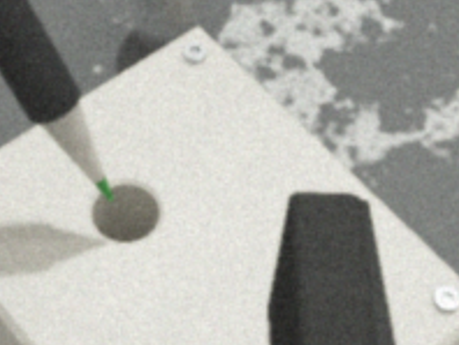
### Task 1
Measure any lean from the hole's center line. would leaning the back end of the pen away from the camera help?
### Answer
no
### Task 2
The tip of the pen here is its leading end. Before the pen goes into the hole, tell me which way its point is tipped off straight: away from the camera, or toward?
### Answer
Toward
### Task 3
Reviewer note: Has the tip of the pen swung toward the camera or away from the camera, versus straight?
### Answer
The tip has swung 18° toward the camera.
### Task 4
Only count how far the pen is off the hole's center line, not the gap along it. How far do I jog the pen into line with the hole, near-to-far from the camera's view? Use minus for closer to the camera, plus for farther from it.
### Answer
+3 mm
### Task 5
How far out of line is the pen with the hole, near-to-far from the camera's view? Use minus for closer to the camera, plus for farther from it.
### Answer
-3 mm
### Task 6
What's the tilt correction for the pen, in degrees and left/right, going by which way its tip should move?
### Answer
23° left
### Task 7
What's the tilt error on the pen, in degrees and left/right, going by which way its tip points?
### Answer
23° right
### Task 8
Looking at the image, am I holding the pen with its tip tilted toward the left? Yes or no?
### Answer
No
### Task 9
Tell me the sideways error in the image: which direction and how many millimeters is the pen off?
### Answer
Left, 2 mm
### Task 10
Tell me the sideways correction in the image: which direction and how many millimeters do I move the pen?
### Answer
Right, 2 mm
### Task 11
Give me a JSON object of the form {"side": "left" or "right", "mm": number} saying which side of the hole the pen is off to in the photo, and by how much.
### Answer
{"side": "left", "mm": 2}
